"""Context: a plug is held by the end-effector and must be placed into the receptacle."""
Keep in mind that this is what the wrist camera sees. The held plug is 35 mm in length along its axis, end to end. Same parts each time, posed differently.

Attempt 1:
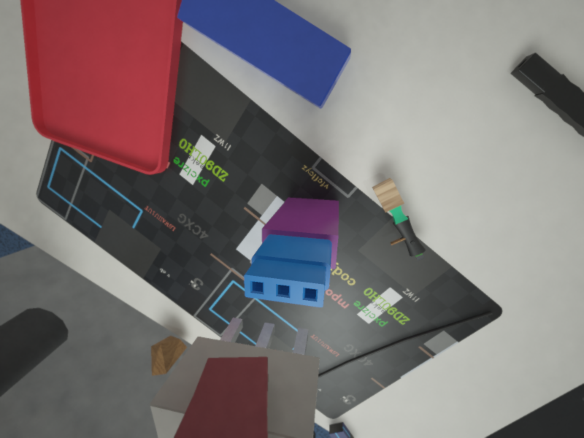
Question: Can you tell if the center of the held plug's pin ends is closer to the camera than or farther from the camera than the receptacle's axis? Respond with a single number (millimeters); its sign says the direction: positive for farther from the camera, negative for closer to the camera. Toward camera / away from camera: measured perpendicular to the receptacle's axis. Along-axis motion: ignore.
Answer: 0.0

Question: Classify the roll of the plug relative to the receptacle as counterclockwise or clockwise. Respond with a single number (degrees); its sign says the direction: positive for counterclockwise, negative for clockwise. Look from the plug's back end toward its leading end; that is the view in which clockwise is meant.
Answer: 0

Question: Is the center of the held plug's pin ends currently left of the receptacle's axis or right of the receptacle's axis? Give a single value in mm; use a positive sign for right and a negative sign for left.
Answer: 0.0

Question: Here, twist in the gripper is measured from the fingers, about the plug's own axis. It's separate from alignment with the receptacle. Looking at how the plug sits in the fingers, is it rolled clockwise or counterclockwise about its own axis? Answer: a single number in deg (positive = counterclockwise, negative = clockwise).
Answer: 0

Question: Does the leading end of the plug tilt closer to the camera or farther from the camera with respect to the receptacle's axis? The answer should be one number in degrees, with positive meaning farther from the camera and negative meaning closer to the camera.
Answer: 0

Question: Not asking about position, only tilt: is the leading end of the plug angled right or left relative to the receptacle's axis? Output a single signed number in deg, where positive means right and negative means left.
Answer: 0
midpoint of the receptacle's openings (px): (283, 291)

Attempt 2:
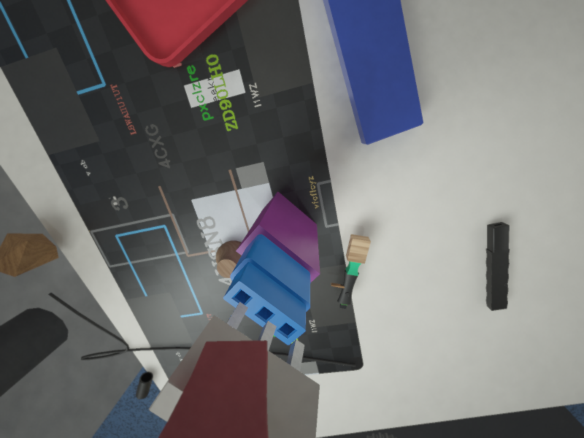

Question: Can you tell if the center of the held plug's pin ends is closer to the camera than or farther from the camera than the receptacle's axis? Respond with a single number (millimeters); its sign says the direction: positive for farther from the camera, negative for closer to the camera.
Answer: -7.3

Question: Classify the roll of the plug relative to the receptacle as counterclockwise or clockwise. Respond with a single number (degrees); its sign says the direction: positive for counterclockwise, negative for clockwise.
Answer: 8

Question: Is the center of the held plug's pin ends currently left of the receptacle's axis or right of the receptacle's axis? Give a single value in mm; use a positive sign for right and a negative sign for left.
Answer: 2.9

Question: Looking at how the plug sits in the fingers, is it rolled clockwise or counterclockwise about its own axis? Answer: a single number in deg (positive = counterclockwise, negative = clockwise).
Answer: -32

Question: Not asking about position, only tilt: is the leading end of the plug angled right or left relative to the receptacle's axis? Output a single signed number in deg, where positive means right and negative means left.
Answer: 6
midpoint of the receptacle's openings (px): (264, 314)

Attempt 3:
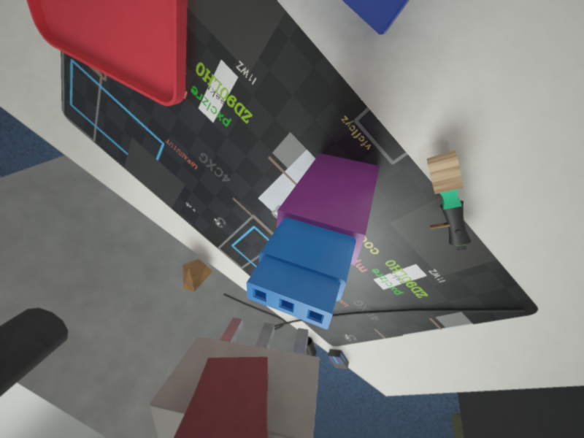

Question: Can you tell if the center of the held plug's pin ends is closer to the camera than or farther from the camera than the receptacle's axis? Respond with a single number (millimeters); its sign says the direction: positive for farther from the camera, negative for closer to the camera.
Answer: -2.6

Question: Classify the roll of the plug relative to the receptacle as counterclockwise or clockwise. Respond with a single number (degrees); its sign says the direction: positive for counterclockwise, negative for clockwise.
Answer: 8

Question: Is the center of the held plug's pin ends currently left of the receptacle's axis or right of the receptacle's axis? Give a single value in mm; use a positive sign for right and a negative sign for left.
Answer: -2.3

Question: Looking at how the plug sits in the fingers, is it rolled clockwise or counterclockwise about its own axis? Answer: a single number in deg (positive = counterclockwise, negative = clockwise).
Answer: 0

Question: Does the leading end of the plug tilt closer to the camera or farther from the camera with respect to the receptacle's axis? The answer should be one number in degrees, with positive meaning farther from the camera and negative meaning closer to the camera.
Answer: 20

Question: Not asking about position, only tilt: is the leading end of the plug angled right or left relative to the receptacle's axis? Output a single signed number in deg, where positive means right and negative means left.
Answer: -4
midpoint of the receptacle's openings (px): (286, 305)

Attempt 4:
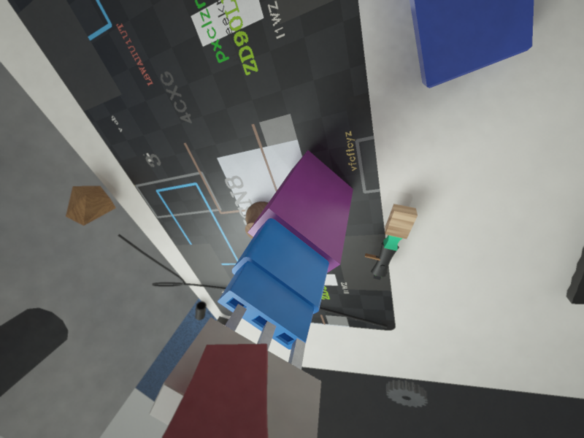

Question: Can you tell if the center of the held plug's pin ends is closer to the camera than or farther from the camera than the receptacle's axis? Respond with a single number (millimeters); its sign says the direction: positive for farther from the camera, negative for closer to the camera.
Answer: -5.6

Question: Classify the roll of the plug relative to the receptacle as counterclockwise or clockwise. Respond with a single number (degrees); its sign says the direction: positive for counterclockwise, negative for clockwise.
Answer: 12

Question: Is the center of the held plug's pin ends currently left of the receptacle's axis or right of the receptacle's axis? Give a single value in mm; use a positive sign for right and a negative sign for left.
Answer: 3.3

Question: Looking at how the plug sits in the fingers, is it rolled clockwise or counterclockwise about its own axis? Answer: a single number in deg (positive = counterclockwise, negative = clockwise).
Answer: -27

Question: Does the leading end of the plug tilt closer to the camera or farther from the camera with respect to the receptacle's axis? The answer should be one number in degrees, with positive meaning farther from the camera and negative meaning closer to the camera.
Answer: 18

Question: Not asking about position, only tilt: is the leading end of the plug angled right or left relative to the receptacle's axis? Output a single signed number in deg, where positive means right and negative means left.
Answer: 0
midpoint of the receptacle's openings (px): (261, 322)
